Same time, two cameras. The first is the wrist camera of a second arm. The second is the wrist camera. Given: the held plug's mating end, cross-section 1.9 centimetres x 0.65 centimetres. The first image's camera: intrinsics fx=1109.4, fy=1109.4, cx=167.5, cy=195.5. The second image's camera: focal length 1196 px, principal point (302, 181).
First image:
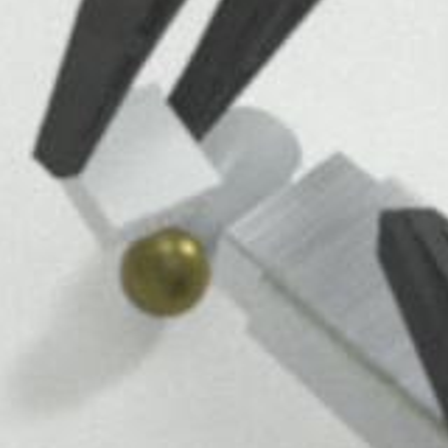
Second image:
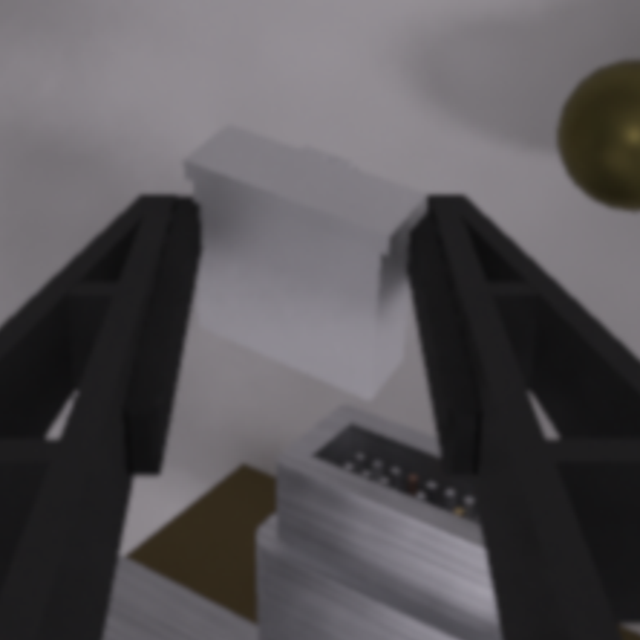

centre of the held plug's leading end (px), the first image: (165, 218)
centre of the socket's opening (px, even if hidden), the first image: (276, 215)
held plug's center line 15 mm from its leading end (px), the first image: (110, 138)
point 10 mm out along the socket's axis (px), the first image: (227, 174)
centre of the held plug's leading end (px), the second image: (299, 344)
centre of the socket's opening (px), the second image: (417, 473)
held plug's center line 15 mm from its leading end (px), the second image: (302, 219)
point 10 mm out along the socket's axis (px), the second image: (421, 380)
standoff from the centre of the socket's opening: 9.6 mm
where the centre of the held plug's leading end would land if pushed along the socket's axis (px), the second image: (299, 430)
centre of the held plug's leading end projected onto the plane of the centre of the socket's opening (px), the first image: (212, 260)
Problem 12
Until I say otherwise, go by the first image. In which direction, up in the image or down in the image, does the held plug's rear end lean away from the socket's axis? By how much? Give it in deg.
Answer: up, 13°
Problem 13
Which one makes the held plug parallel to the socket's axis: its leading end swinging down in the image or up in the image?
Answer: up
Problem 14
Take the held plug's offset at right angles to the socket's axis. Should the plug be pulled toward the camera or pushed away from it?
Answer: pushed
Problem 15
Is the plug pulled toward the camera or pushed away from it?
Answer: pulled
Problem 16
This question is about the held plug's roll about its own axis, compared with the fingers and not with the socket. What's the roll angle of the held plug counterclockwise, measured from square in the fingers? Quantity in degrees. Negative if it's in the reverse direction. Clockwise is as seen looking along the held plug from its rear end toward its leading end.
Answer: -31
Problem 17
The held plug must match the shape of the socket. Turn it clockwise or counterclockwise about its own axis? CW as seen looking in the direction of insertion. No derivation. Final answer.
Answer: clockwise
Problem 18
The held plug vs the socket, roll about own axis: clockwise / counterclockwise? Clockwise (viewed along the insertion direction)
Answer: counterclockwise
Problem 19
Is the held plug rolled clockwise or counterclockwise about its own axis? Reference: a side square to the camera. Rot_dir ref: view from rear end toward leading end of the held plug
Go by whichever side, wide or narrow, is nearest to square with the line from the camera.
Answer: counterclockwise
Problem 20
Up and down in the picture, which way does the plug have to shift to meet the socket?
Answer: Up
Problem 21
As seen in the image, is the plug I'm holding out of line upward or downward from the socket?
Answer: downward
